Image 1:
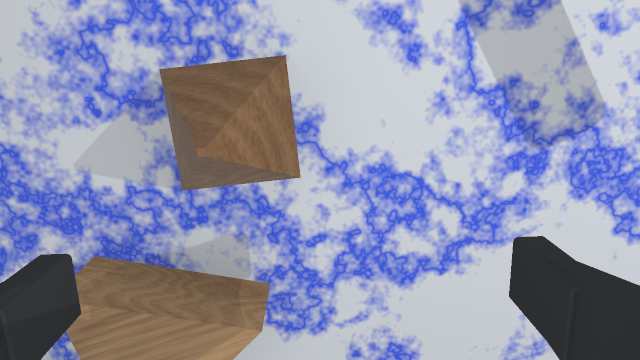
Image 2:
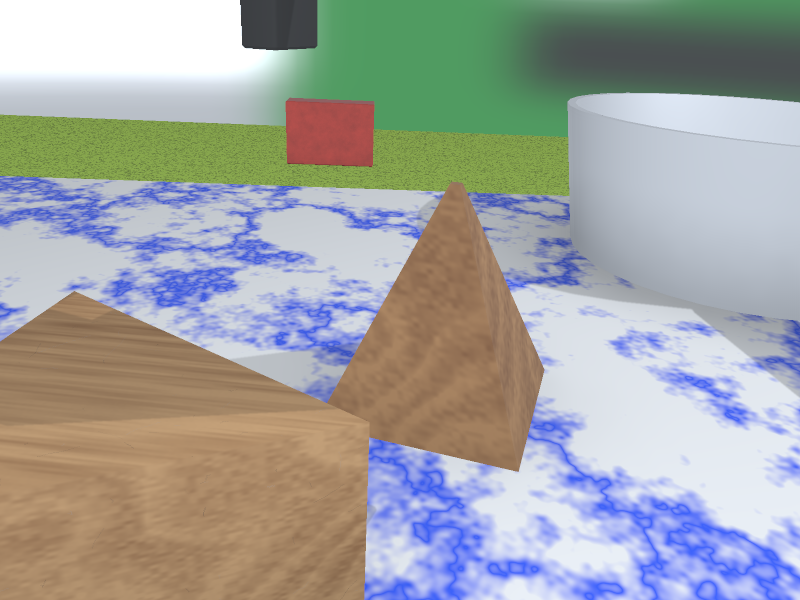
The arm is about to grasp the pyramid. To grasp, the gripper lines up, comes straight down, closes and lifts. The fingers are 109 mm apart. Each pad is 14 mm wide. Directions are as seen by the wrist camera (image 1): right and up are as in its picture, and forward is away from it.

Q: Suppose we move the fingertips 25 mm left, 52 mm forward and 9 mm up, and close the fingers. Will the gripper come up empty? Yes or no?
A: Yes
